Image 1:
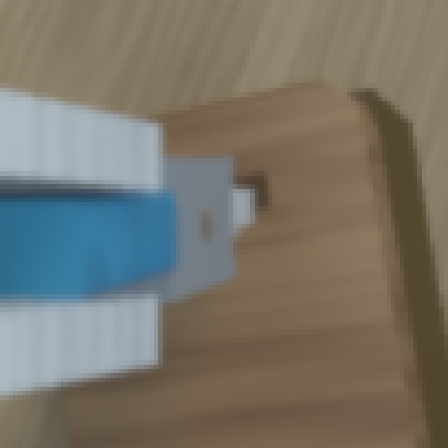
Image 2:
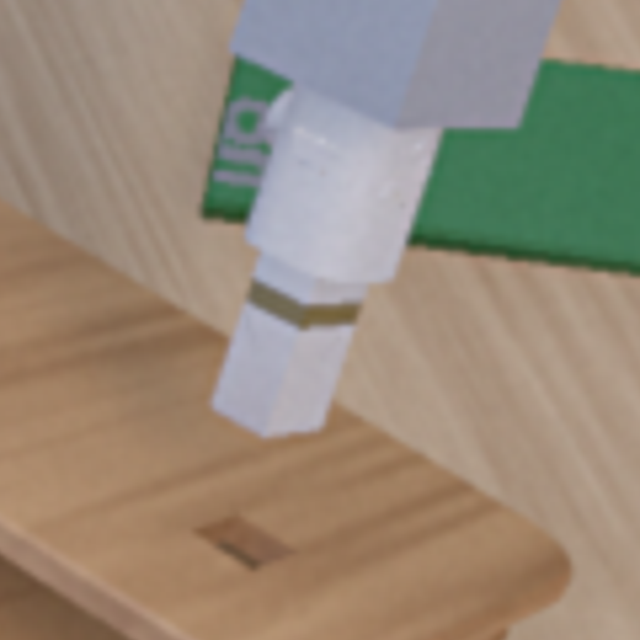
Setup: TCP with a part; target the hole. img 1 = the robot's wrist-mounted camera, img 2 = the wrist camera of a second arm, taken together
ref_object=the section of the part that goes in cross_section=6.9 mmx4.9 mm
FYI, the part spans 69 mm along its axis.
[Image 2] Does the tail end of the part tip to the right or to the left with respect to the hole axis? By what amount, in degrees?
Left, 6 degrees
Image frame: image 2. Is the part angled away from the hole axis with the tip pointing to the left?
No
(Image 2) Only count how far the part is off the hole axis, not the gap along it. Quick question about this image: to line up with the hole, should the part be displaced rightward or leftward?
It should be displaced rightward.
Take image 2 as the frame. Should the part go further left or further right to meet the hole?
right
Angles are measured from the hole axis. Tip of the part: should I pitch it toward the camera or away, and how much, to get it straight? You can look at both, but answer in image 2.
Away, 2°
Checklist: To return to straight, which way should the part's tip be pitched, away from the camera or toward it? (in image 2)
The tip should be pitched 2° away from the camera.
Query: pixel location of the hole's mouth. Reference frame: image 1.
[245, 194]
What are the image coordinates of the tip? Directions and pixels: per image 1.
[230, 206]
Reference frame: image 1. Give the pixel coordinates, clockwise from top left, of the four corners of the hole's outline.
[220, 181], [265, 172], [271, 207], [225, 215]
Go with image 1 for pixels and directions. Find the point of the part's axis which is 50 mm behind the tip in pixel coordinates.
[86, 232]
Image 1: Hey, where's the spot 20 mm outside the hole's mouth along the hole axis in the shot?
[202, 184]
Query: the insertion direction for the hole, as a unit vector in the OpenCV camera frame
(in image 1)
[0.35, 0.03, 0.94]
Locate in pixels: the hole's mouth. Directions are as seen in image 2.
[244, 541]
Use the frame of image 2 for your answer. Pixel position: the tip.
[265, 419]
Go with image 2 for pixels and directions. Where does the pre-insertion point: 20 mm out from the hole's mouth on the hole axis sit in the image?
[356, 295]
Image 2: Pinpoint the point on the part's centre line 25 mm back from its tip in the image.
[374, 90]
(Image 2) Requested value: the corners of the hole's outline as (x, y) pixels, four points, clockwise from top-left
[190, 531], [237, 513], [298, 552], [252, 570]
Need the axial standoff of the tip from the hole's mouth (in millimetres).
8.6 mm
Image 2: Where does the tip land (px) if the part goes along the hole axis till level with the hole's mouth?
[217, 524]
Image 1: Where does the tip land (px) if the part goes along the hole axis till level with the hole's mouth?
[247, 209]
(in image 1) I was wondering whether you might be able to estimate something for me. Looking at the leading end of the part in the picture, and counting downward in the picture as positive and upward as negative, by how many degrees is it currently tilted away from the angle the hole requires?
-6°
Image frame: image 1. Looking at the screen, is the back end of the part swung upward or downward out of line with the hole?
downward
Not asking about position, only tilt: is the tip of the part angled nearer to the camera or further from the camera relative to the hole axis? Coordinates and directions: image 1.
Further
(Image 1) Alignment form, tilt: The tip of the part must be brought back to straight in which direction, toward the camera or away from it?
The tip must be brought back 2° toward the camera.
